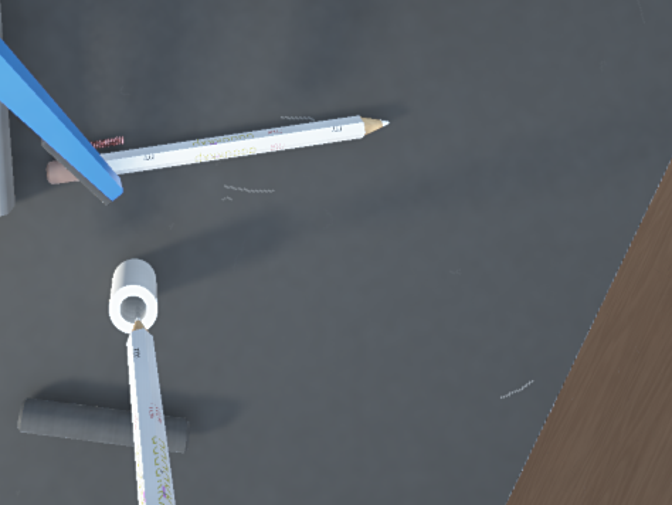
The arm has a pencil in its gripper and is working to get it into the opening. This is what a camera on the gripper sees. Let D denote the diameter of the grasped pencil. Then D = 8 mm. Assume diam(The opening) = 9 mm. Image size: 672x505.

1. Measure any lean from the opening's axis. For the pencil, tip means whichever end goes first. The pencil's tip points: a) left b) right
a
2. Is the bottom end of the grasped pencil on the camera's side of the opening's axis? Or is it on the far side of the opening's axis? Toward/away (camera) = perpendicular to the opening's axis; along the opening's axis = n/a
Far side
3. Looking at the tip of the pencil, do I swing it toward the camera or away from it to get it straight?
Away
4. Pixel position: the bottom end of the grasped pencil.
[137, 318]
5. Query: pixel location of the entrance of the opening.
[133, 309]
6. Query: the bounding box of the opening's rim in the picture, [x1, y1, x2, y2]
[119, 295, 147, 323]
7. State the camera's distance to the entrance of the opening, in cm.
22.3 cm
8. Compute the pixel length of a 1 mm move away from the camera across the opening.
3.1
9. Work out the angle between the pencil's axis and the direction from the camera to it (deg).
36°
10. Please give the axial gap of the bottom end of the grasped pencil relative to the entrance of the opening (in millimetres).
4.5 mm
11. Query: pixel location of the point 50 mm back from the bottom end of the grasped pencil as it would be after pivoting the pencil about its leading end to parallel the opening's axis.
[135, 411]
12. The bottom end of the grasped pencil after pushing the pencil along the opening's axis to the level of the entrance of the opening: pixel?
[137, 312]
